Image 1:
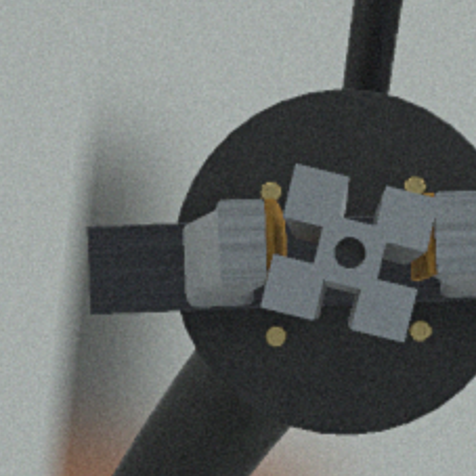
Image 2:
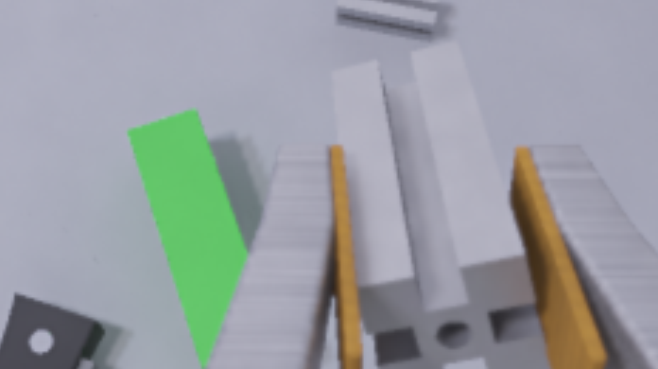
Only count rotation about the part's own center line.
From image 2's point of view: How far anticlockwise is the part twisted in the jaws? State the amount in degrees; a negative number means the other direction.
+16

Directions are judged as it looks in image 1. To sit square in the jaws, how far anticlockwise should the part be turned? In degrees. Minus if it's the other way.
+16
